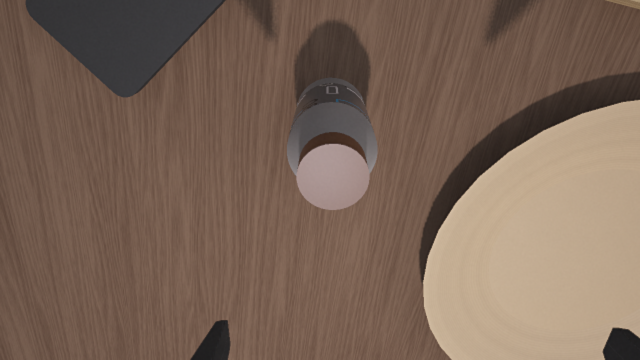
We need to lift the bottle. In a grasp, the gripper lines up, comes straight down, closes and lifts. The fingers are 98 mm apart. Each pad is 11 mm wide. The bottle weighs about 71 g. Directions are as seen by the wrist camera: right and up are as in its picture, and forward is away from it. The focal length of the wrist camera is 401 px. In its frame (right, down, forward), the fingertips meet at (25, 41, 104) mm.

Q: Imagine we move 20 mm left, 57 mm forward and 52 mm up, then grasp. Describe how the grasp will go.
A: It's held firmly, and lifts cleanly.
